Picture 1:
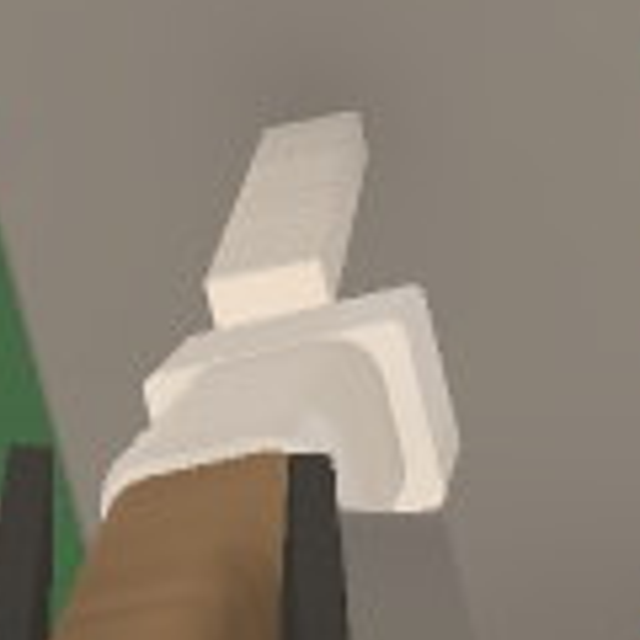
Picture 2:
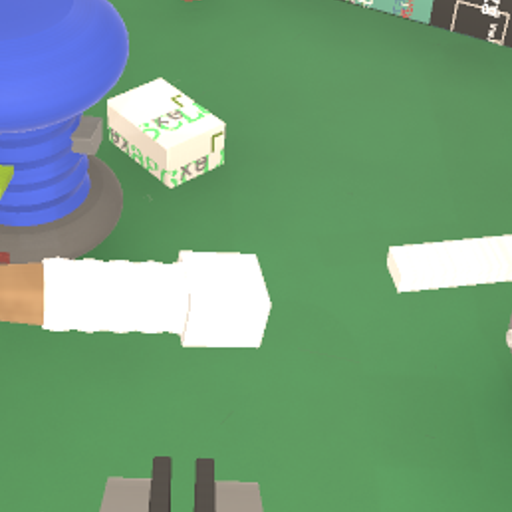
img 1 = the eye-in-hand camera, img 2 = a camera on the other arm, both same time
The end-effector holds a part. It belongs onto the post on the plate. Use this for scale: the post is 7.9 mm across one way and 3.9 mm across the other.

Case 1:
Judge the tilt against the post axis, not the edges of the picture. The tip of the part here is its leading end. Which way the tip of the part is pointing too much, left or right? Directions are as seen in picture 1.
It points too much to the right.
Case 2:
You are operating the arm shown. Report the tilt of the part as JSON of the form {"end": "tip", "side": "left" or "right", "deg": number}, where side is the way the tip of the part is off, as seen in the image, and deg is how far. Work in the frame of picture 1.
{"end": "tip", "side": "right", "deg": 5}
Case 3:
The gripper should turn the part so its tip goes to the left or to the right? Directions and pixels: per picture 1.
So the tip goes to the left.
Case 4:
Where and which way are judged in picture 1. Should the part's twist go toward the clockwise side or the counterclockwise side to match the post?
clockwise
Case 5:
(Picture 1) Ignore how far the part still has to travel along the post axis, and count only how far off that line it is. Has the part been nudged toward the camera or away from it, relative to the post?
Toward it
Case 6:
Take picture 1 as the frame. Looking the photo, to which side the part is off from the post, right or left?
Right
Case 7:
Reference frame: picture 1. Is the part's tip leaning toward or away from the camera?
It's leaning away from the camera.
